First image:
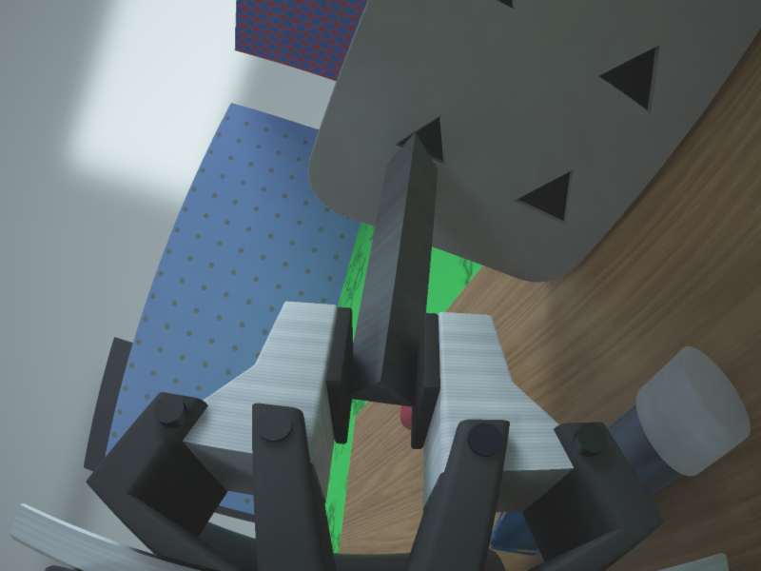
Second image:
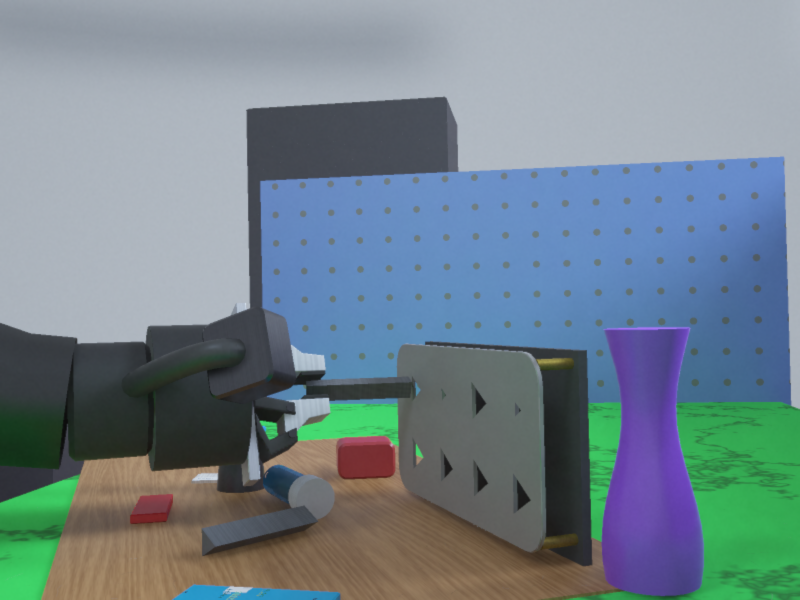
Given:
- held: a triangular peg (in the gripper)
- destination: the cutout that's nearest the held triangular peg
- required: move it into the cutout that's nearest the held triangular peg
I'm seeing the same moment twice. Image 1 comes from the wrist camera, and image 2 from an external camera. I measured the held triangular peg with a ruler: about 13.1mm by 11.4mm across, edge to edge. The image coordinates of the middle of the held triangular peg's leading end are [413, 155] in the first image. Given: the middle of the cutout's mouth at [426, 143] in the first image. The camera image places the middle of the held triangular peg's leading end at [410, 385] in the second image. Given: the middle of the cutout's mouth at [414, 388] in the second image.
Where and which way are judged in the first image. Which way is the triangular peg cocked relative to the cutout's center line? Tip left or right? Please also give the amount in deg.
5.2 deg right
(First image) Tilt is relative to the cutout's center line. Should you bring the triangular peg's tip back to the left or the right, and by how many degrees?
The left, 5.2°
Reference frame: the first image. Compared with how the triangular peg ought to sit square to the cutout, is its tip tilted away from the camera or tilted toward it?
Toward it
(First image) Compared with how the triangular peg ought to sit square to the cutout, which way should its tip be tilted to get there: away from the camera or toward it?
Away from the camera
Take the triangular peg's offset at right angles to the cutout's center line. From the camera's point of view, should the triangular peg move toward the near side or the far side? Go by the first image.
Toward the near side.
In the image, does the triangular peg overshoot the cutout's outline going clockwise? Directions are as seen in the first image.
No.
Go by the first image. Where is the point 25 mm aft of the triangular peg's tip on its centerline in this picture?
[403, 230]
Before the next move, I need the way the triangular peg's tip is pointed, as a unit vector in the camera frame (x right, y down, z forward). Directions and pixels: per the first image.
[0.13, -0.84, 0.53]
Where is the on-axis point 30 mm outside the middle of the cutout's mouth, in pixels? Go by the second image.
[366, 391]
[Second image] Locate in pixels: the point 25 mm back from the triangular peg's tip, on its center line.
[368, 387]
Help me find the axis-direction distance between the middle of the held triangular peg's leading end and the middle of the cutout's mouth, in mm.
1
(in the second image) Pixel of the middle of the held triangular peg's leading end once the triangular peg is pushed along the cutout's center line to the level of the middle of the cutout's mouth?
[412, 385]
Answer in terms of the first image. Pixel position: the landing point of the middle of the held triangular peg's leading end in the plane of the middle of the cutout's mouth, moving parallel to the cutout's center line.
[413, 153]
